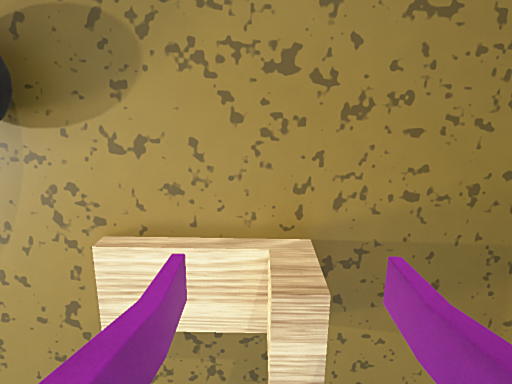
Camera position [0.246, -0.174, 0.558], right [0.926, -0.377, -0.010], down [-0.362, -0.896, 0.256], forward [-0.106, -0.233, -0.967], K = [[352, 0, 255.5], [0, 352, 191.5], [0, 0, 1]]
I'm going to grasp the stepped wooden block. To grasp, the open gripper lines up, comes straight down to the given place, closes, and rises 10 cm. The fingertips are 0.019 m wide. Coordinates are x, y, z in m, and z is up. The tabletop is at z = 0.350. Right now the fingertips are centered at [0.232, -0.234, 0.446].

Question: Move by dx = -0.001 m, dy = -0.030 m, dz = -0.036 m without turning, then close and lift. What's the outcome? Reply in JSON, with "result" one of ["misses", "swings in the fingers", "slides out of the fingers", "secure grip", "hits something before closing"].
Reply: {"result": "secure grip"}

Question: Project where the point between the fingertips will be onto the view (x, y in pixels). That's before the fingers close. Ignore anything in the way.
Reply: [300, 296]

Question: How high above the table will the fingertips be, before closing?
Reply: 0.060 m

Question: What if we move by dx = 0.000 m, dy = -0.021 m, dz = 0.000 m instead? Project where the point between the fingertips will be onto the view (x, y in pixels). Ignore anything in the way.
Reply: [306, 328]

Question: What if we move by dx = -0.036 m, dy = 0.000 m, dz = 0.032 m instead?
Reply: [172, 381]

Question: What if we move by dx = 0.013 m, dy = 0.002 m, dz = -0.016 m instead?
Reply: [311, 242]

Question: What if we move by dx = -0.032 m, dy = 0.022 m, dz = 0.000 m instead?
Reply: [177, 256]
